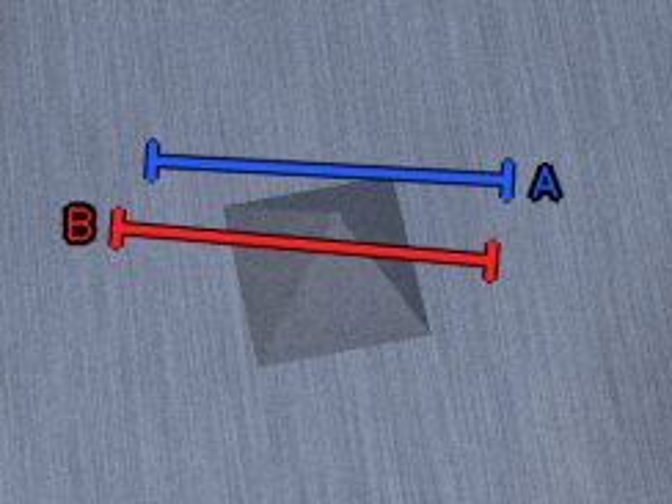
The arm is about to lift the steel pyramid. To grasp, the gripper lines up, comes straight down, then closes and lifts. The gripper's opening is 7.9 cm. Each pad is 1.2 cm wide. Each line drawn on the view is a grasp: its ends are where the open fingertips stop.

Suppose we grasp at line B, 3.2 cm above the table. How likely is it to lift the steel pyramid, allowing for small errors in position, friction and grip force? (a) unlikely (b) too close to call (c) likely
a
